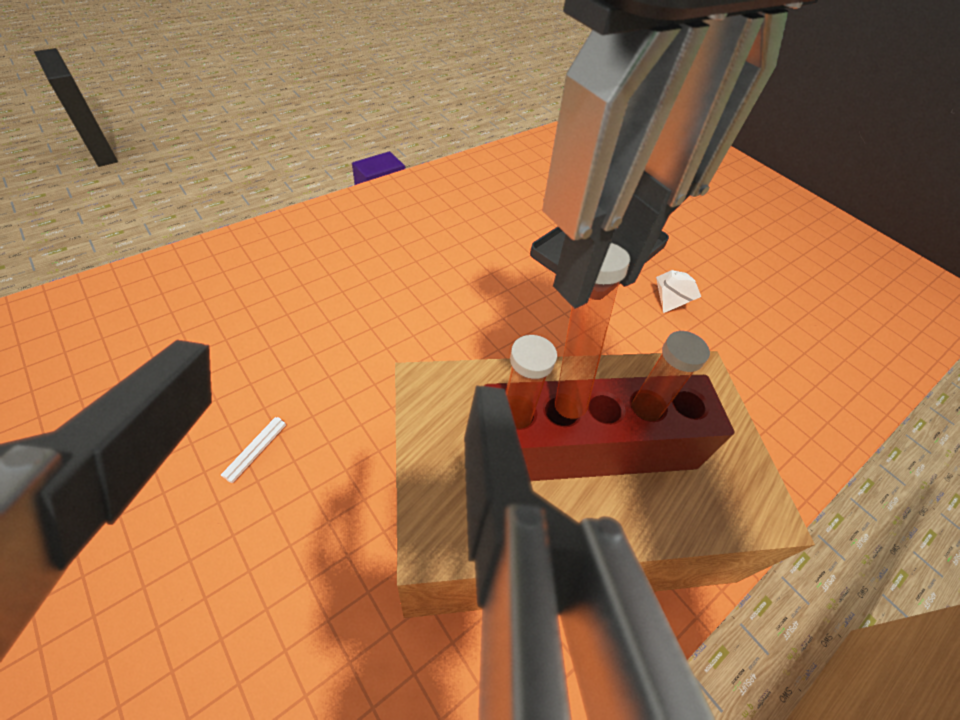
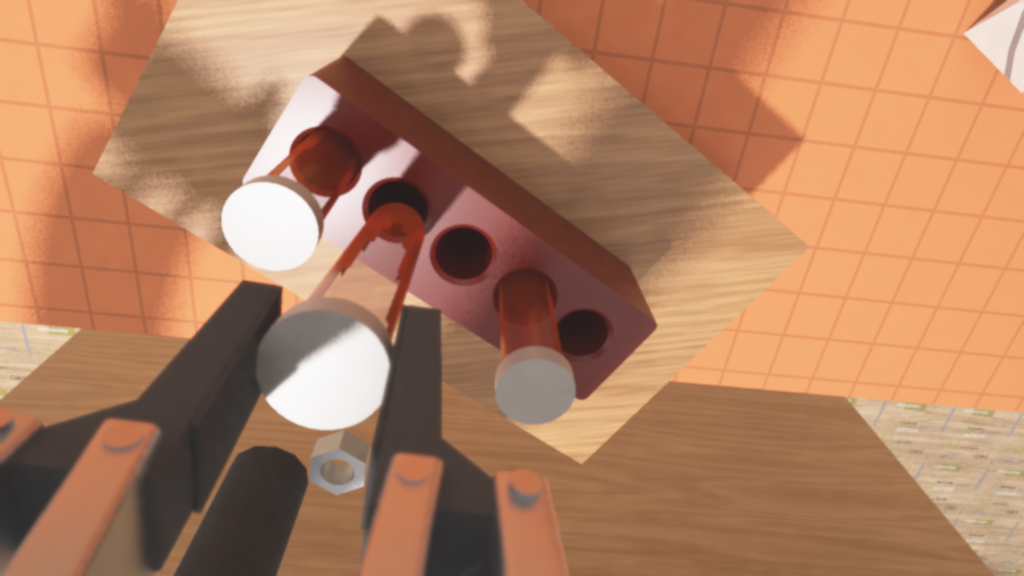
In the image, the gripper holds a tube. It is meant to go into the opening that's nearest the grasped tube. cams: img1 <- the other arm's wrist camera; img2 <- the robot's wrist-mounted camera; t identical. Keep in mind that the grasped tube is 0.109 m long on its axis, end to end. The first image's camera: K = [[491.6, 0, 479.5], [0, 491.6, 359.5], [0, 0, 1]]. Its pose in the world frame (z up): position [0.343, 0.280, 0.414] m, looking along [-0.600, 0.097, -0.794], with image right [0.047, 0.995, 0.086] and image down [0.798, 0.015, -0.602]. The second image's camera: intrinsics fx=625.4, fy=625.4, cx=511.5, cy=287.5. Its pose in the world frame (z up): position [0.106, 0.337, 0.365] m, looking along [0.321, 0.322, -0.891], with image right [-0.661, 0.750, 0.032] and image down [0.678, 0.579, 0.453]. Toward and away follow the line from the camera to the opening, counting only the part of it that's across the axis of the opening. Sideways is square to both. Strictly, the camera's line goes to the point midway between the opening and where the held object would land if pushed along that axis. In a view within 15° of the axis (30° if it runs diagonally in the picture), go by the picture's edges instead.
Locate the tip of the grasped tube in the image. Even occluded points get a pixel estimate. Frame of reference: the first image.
(570, 406)

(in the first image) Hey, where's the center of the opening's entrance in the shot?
(562, 409)

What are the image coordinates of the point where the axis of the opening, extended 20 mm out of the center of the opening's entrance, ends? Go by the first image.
(569, 392)

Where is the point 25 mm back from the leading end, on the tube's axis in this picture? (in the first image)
(576, 379)

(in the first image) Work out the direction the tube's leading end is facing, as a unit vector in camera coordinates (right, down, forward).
[0.00, 0.69, 0.72]

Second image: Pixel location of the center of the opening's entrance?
(397, 211)

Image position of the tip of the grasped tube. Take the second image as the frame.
(396, 230)

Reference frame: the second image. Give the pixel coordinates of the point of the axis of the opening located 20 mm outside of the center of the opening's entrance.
(389, 232)

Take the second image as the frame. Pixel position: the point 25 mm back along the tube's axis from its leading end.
(386, 249)

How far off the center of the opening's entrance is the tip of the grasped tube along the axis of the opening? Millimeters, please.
8 mm

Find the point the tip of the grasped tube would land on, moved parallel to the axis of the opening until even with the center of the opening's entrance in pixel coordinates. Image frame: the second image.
(399, 221)

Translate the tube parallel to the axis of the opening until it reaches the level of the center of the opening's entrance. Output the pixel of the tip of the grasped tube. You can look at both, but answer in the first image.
(567, 413)

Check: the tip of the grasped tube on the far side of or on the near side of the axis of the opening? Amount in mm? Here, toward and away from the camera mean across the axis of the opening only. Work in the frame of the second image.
4 mm to the far side

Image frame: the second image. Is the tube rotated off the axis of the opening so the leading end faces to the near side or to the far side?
Far side

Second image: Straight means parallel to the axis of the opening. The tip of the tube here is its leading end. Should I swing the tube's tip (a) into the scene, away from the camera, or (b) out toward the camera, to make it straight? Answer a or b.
b

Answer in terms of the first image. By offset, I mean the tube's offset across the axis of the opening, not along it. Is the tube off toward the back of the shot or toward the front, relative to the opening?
Toward the front

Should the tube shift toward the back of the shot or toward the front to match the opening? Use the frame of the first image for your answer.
Toward the back
